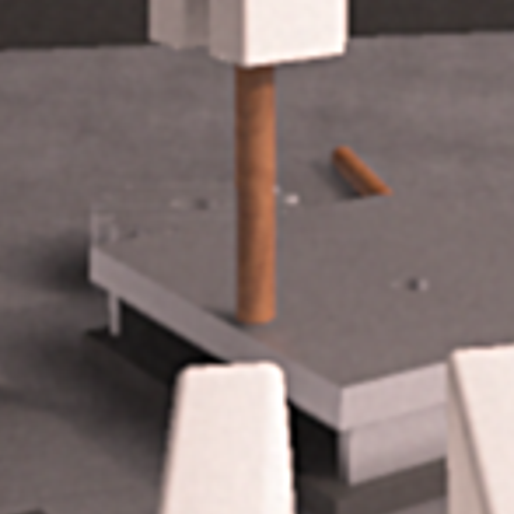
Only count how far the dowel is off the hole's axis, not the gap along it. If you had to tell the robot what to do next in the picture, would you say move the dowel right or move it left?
I'd say move it right.
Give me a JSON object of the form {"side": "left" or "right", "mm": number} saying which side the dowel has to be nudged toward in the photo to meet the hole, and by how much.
{"side": "right", "mm": 31.2}
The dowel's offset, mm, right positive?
-31.2 mm
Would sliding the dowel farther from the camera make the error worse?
No
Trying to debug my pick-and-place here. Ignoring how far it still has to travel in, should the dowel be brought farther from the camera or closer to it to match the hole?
Farther
